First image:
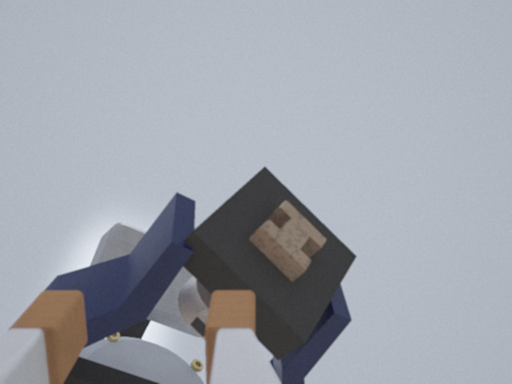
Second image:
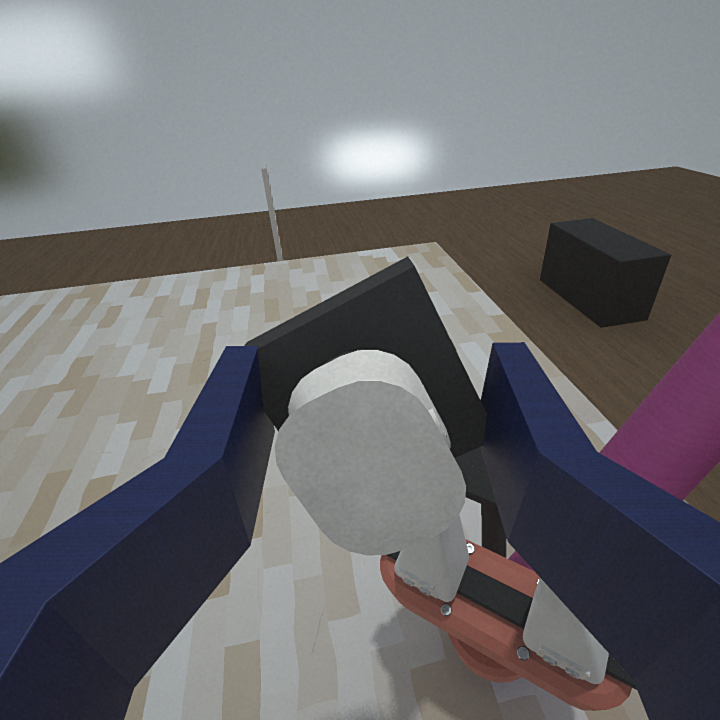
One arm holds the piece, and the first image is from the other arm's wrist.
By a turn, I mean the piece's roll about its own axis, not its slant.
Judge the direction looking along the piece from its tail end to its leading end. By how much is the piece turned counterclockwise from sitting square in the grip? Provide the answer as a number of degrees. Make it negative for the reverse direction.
27
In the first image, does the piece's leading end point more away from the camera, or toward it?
Toward
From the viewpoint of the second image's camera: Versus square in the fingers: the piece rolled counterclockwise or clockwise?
Counterclockwise
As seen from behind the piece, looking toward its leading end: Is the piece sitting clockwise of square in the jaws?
No
